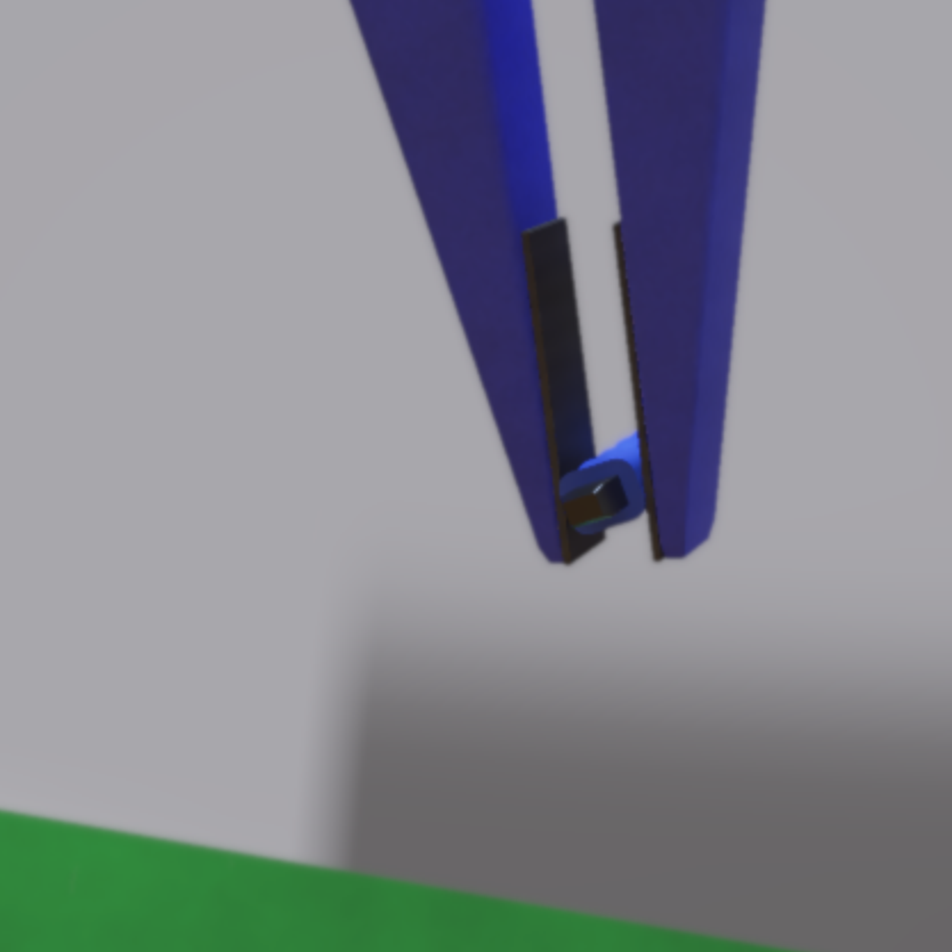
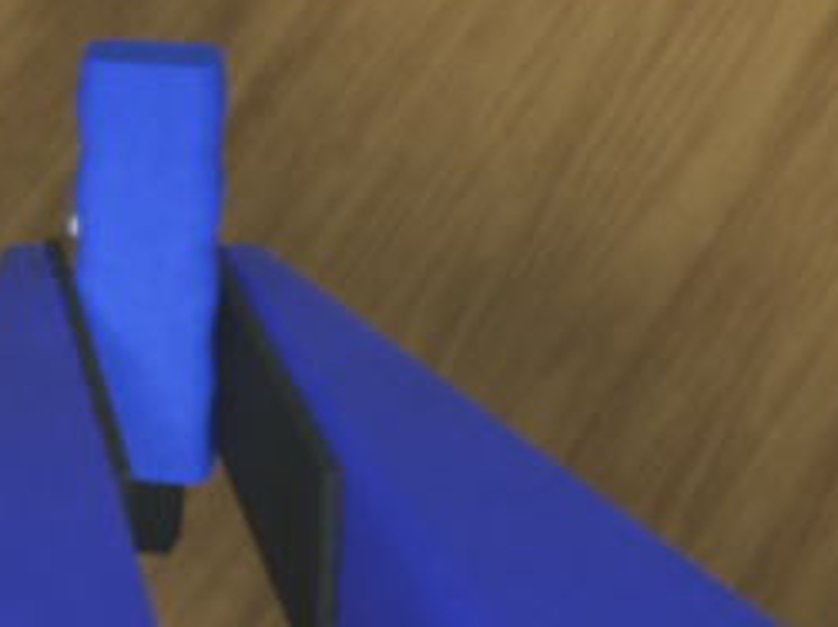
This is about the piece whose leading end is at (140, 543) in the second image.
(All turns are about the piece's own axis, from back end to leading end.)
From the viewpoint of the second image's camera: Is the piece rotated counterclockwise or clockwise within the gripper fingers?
Clockwise

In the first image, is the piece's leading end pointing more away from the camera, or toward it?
Toward

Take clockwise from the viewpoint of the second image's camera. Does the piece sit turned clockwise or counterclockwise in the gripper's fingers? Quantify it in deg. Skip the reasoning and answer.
Clockwise, 14°

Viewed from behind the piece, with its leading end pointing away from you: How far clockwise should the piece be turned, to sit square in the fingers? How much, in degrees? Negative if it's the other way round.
-14
